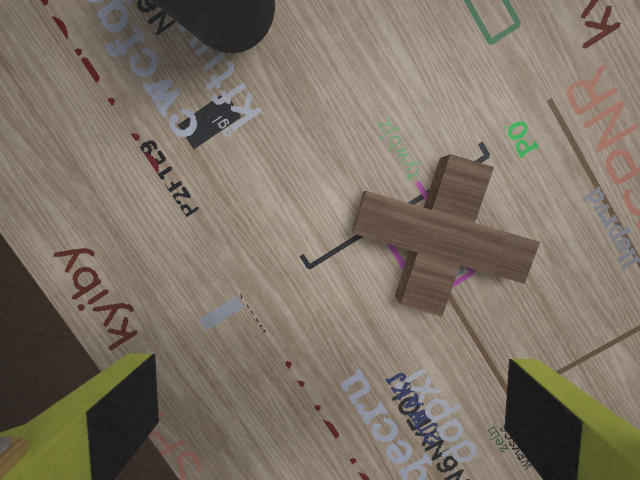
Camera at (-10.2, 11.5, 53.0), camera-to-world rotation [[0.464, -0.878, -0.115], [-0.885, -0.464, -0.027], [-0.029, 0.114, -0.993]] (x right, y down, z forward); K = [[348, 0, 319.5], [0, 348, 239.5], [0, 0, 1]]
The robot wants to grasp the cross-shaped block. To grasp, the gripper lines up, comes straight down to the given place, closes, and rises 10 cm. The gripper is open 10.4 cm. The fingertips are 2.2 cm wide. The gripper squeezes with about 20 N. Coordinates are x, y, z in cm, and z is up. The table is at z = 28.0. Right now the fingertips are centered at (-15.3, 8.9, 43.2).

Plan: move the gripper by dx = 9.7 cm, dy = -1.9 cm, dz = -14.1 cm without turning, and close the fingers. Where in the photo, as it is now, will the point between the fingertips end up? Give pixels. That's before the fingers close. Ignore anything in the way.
(422, 168)

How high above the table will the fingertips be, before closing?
1.1 cm

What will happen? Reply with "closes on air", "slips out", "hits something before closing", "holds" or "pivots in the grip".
holds

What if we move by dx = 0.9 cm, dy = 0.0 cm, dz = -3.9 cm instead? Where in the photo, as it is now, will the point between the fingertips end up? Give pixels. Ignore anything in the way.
(340, 319)

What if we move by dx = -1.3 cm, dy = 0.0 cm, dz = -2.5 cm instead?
(313, 382)

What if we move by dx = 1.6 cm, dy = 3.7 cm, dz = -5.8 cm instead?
(273, 255)

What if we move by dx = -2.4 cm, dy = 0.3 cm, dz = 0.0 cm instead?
(284, 452)

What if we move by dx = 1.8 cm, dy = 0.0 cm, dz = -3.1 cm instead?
(351, 308)

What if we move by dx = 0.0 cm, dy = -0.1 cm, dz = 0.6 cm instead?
(333, 405)

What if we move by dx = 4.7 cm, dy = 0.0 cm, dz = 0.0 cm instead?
(406, 254)
